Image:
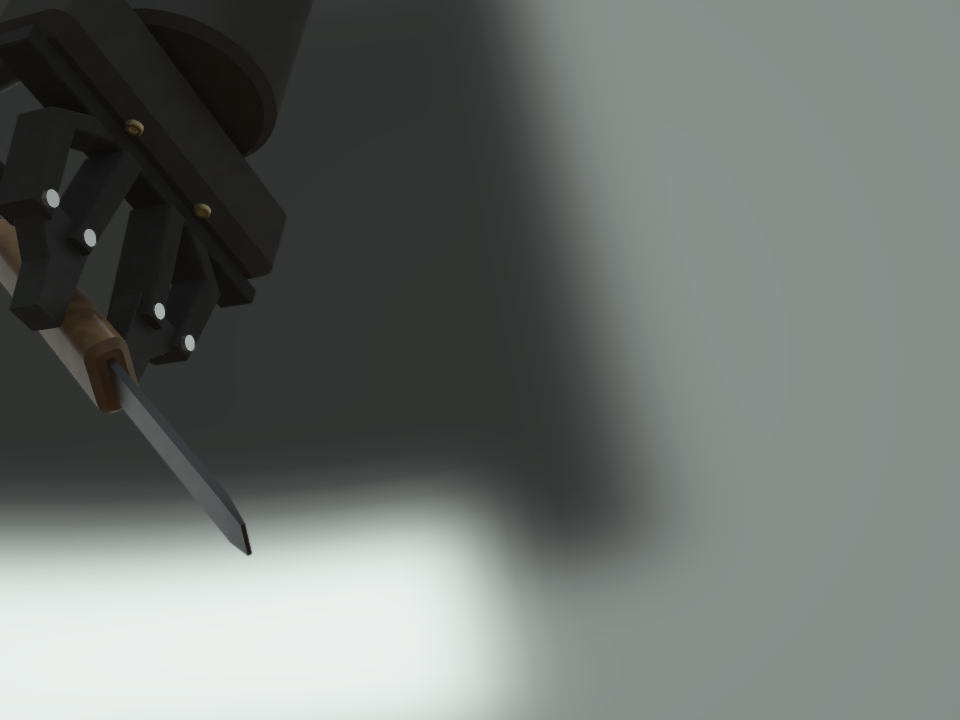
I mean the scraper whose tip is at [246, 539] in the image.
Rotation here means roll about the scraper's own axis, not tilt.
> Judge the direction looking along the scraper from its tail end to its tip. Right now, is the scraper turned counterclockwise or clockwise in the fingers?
counterclockwise
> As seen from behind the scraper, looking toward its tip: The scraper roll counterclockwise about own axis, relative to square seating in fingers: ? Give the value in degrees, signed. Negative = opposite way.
24
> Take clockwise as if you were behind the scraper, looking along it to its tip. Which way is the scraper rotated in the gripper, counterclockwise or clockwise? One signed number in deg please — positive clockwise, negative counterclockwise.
-24
